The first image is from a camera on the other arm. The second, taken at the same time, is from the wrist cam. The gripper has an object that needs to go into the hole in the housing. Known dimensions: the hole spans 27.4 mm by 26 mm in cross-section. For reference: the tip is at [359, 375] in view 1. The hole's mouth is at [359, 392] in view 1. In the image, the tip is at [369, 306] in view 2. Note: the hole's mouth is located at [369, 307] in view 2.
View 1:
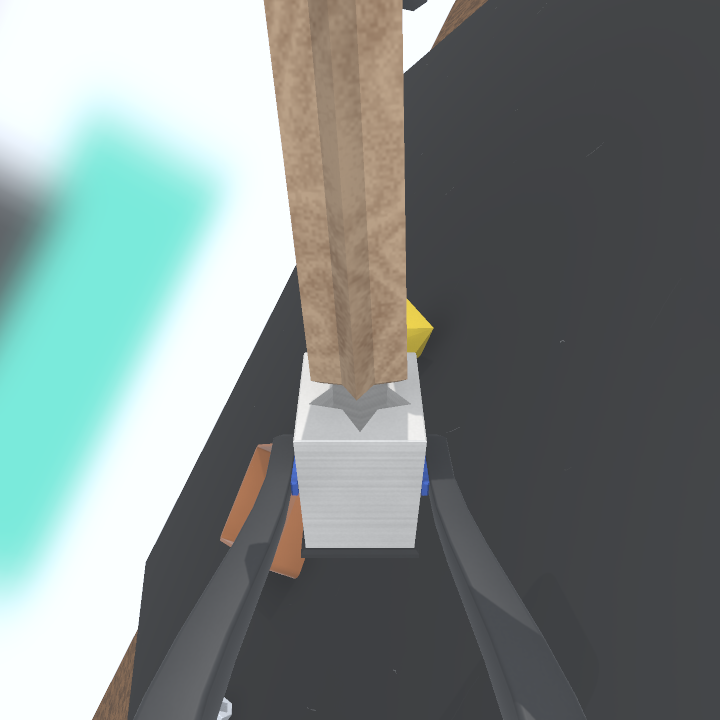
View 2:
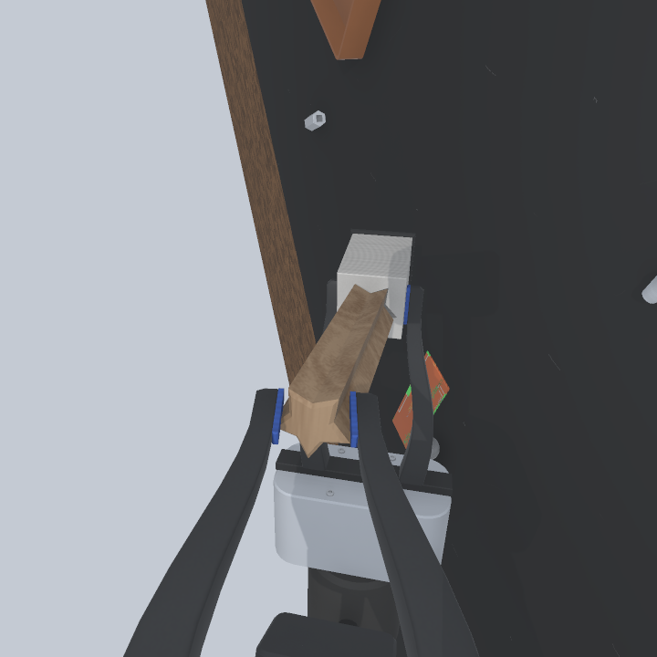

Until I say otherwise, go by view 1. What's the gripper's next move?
Tilt the object's back end 3° right and 9° closer to the camera, pivoting on its tip. Roll it 3° counterclockwise, as seen from its back end. Shift the object 2.6 mm closer to the camera. Then slide it straight in.
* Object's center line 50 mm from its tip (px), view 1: [347, 187]
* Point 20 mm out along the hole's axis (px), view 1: [359, 334]
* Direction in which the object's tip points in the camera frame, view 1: [0.06, 0.85, 0.52]
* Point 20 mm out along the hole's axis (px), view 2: [364, 329]
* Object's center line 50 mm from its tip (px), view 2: [346, 351]
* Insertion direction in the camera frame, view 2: [0.19, -0.54, 0.82]
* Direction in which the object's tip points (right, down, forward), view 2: [0.25, -0.39, 0.88]
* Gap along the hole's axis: 3.9 mm
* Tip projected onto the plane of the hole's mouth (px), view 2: [370, 302]
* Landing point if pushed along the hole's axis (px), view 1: [359, 385]
